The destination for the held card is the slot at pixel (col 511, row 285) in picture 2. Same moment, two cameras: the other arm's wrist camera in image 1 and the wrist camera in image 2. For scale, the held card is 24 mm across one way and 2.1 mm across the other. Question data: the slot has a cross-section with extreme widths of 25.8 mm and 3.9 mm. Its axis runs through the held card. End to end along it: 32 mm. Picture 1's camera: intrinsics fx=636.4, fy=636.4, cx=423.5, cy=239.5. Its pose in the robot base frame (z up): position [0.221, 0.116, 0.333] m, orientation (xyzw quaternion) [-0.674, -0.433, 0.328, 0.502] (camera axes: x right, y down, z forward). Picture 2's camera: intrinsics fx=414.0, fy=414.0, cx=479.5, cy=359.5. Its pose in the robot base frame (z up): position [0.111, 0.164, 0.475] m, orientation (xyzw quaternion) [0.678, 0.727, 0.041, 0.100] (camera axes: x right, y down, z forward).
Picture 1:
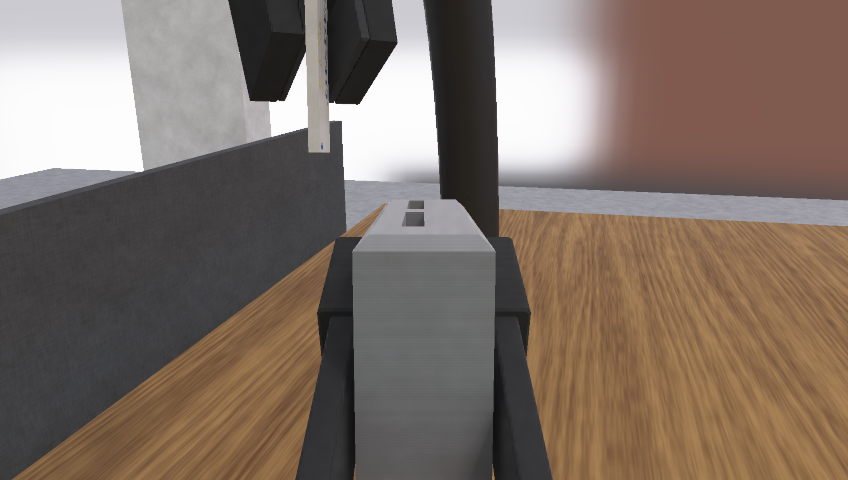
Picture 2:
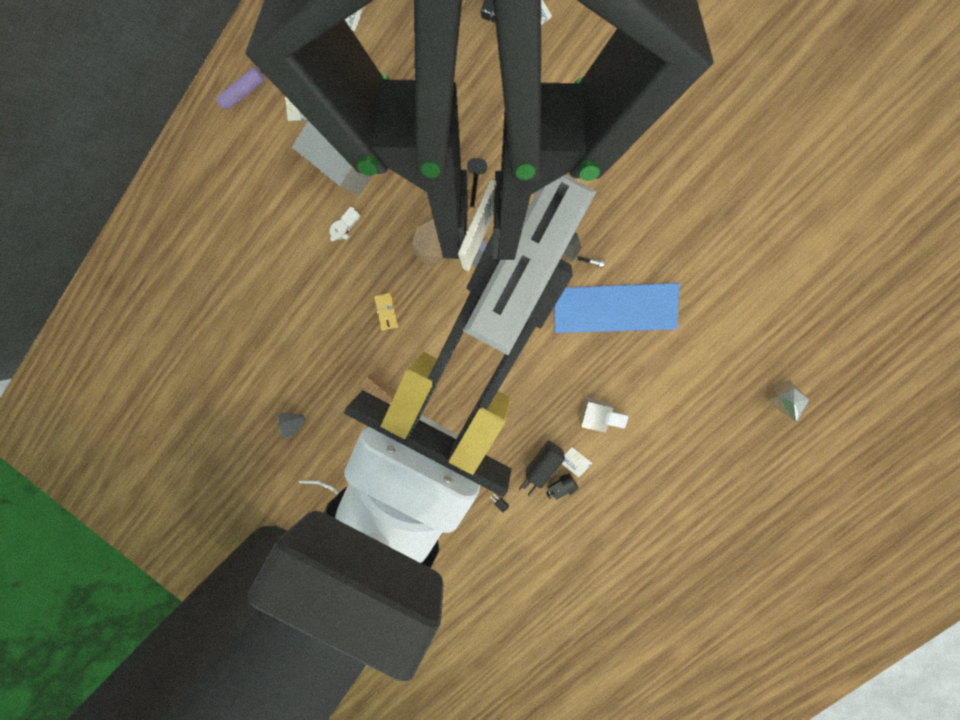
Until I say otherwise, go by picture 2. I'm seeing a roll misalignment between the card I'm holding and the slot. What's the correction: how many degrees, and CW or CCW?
4° CW
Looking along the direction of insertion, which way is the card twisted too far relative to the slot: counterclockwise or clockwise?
counterclockwise
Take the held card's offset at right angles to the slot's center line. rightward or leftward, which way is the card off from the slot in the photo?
leftward
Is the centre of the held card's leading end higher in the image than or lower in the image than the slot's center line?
higher
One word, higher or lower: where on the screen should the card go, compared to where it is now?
lower
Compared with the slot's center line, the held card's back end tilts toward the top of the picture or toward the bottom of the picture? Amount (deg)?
0 deg
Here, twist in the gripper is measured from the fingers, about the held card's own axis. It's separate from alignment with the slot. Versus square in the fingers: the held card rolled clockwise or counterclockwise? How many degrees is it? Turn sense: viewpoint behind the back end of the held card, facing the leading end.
clockwise, 22 deg
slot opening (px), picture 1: (414, 218)
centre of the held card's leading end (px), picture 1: (320, 153)
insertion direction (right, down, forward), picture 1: [0.00, 0.99, 0.14]
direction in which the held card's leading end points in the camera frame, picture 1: [0.00, 0.99, 0.14]
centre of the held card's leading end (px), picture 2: (479, 240)
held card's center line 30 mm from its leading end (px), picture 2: (477, 219)
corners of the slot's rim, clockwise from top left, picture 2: (522, 254), (530, 259), (500, 315), (492, 311)
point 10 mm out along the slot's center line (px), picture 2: (513, 282)
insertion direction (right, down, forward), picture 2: [0.01, -0.07, 1.00]
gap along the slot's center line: 12.2 mm
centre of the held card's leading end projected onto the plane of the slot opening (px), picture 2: (479, 247)
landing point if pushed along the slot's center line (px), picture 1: (321, 214)
